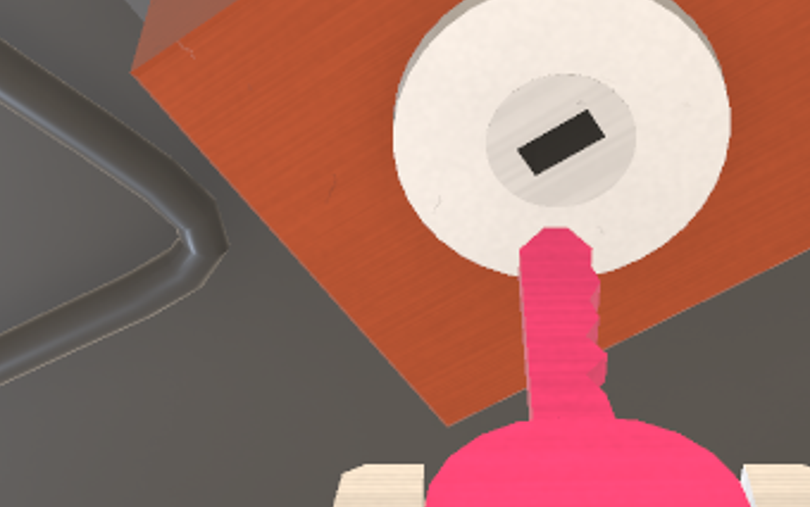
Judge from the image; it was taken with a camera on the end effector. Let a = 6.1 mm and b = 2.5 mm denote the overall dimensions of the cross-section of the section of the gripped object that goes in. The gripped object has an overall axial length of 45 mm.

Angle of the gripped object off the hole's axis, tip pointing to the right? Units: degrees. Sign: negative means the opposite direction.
-1

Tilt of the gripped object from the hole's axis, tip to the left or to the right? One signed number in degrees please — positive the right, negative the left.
-1

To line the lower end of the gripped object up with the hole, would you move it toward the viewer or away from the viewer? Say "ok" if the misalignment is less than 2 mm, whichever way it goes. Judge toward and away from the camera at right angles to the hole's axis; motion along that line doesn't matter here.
toward

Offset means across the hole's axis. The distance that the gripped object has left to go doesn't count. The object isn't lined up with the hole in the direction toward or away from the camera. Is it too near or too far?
Too far

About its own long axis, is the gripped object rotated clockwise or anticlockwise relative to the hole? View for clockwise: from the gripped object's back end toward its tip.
clockwise

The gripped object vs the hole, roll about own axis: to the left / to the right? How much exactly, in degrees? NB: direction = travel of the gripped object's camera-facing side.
33° right

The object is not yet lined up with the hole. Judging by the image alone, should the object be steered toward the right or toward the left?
Toward the right

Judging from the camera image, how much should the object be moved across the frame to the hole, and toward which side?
1.1 mm toward the right

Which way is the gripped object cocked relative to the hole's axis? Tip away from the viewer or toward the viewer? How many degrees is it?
1° away
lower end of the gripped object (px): (555, 240)
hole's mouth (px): (560, 142)
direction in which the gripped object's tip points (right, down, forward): [-0.02, -0.73, 0.68]
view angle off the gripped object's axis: 35°
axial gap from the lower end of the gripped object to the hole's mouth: 5.5 mm
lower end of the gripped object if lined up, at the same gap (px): (564, 181)
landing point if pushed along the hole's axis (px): (552, 201)
